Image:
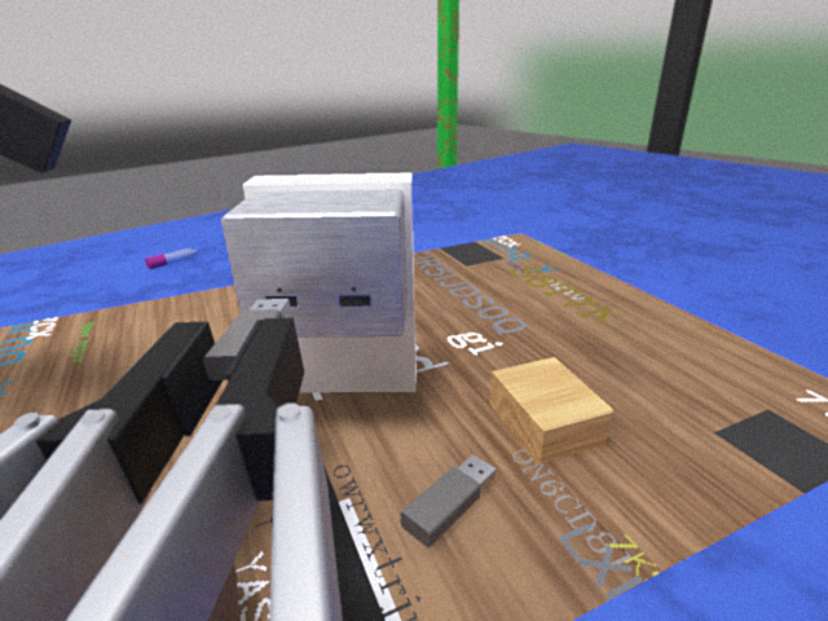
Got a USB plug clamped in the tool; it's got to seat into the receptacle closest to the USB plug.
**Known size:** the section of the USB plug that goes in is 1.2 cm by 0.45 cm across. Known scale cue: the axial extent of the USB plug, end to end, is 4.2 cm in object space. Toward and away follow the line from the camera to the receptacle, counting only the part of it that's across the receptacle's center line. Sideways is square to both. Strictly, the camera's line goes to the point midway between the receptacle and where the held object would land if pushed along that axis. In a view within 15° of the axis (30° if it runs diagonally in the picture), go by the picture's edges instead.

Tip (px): [274, 304]
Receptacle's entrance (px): [281, 301]
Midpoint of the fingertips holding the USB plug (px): [241, 348]
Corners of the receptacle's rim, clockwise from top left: [265, 296], [296, 296], [298, 307], [267, 307]
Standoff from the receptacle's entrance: 9.6 mm
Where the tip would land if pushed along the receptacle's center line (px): [280, 293]
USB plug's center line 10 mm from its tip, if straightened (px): [266, 317]
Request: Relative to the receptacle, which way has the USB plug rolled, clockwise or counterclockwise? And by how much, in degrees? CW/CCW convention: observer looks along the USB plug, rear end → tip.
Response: Counterclockwise, 2°
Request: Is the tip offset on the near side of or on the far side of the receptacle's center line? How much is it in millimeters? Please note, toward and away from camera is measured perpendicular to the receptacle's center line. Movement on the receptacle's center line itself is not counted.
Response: Near side, 3.2 mm
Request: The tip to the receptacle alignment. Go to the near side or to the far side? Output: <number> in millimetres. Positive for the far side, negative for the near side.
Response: 3.2
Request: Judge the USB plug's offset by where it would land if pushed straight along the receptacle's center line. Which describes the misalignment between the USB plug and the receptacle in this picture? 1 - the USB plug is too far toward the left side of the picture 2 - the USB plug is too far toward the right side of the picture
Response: 1
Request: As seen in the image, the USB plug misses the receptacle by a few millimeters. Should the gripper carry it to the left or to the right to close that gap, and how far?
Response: To the right, 2.0 mm
